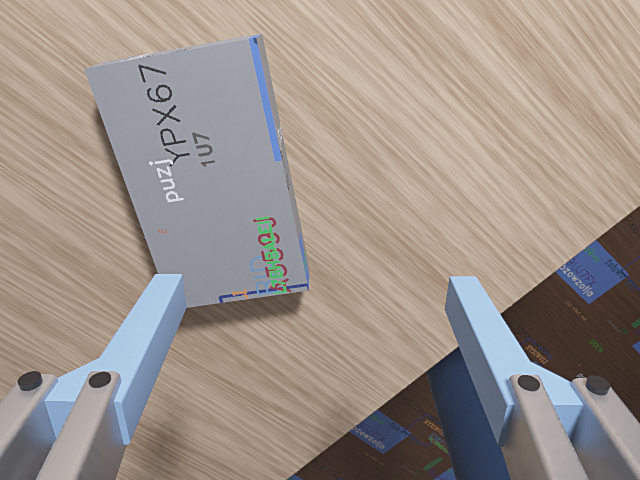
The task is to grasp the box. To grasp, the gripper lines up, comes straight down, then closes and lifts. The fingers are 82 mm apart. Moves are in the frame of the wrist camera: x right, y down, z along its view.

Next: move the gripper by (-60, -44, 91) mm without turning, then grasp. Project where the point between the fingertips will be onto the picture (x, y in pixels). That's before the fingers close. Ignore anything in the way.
(197, 184)

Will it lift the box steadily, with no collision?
No
